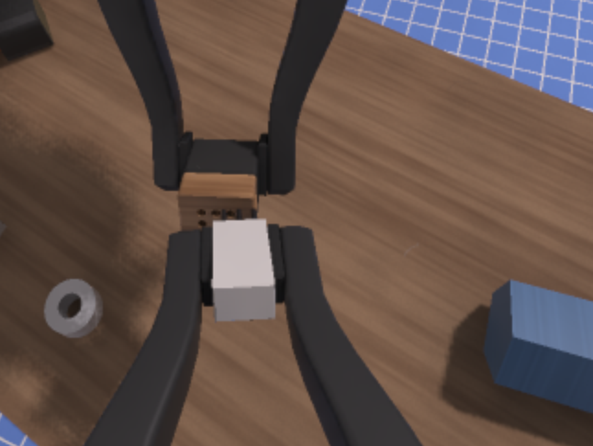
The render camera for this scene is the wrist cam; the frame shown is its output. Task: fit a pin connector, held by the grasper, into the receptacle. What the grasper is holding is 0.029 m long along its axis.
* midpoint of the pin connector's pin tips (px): (239, 217)
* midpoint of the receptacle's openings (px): (216, 219)
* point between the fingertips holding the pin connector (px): (240, 237)
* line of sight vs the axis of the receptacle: 43°
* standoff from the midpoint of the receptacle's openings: 1 mm
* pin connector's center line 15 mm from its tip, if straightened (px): (232, 266)
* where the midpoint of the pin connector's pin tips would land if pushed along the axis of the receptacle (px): (239, 214)
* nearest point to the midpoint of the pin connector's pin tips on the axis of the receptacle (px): (215, 222)
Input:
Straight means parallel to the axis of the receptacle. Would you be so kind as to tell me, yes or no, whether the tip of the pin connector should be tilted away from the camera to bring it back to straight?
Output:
No
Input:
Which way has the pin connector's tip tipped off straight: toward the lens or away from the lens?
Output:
Away from the lens, by 11°.
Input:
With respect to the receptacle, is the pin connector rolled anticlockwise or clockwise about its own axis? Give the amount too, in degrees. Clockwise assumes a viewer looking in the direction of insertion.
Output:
1° anticlockwise
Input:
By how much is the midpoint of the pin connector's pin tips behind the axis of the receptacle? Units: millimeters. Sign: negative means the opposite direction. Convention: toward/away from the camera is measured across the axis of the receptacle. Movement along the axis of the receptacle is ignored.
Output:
-3
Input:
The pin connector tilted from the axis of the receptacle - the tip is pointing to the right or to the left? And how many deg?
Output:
6° left
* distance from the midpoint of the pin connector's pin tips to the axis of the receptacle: 6 mm
